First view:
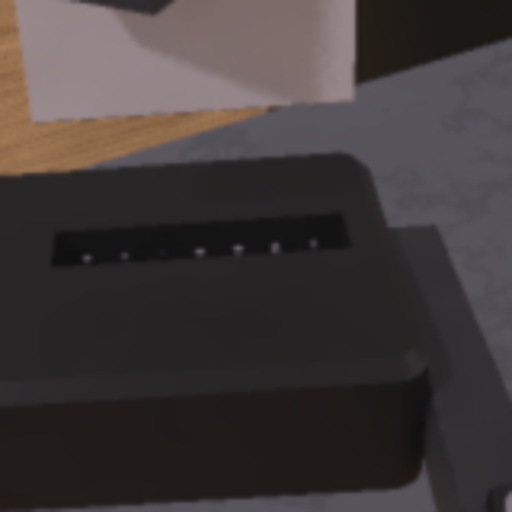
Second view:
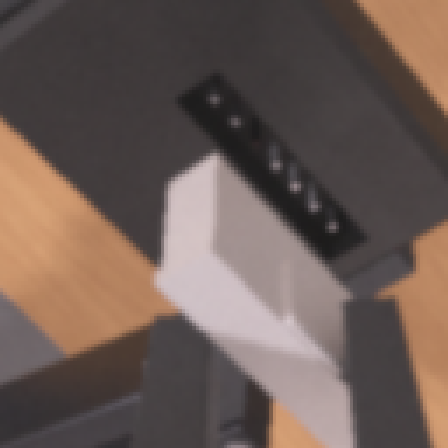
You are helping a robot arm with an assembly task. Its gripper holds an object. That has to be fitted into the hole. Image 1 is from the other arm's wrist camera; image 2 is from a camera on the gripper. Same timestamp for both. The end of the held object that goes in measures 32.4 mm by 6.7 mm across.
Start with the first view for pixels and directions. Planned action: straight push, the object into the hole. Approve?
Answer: Yes. It's lined up and straight, so push it straight in.

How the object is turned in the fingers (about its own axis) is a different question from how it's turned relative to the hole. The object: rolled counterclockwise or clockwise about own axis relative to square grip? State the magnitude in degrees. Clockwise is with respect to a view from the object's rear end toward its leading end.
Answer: counterclockwise, 32°
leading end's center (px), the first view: (190, 98)
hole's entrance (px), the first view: (199, 239)
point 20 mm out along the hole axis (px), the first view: (189, 78)
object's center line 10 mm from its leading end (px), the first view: (185, 9)
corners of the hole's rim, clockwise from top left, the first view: (54, 231), (342, 212), (352, 248), (50, 267)
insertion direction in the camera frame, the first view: [0.07, 0.85, 0.52]
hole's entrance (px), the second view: (276, 172)
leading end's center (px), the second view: (279, 257)
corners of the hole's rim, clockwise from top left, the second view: (173, 99), (218, 70), (371, 239), (328, 263)
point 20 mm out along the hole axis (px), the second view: (279, 269)
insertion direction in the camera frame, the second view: [0.00, -0.62, 0.79]
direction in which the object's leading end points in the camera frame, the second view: [0.00, -0.62, 0.79]
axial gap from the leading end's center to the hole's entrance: 17.7 mm
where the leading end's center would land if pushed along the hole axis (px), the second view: (276, 171)
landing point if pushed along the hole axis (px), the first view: (199, 239)
